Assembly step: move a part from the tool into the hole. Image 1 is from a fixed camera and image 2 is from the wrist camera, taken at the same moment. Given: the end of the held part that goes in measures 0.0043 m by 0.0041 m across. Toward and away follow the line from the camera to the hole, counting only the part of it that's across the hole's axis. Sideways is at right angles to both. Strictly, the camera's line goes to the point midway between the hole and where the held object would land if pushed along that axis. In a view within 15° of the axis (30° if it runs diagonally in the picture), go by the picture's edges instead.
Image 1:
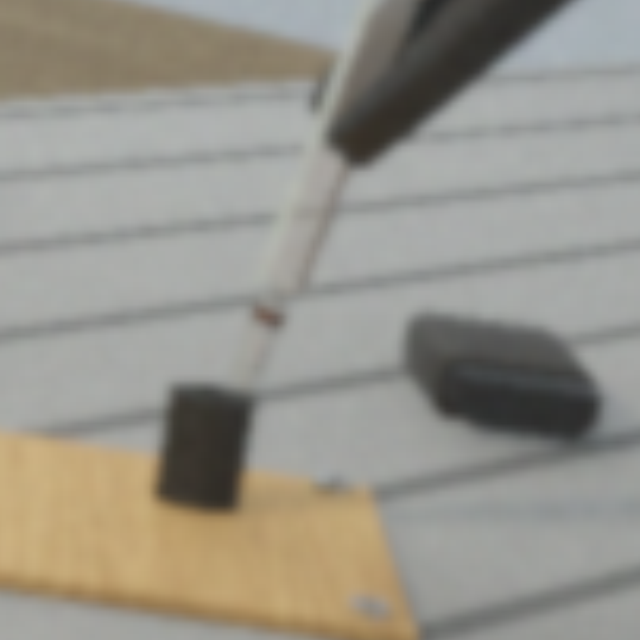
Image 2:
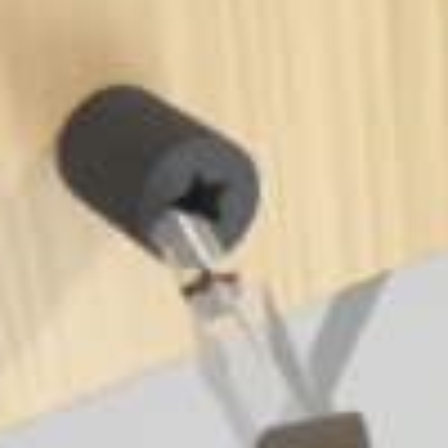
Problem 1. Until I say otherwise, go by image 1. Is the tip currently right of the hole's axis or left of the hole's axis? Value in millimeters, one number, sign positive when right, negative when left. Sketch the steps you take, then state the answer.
Tip at [240, 387], hole at [213, 392]
Gap along the axis ≈ 1.1 mm
Pushed straight in, it lands at [239, 396]
Its miss has a component of 25.7 px right
Scale that way ≈ 8.16 px/mm
Offset = 25.7 / 8.16 = 3.1 mm
So: 3.1
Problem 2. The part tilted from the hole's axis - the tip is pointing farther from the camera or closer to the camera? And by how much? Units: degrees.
11 deg closer
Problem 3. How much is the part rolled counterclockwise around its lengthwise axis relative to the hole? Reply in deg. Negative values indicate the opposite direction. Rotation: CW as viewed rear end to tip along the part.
5
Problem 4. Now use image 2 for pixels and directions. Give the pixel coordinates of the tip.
[172, 221]
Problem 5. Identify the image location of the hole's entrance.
[200, 203]
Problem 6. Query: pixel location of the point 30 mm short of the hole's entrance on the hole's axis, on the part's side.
[444, 369]
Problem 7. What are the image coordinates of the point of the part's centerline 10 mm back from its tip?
[215, 300]
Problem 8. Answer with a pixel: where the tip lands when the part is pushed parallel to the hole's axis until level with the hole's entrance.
[164, 216]
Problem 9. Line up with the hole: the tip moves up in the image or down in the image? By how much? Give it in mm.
2.4 mm up
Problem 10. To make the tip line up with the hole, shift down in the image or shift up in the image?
up
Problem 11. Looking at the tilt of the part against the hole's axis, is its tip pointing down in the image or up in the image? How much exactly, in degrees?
16 deg up
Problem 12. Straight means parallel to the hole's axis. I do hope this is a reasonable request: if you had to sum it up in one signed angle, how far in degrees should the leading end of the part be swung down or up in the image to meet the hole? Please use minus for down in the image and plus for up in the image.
-16°
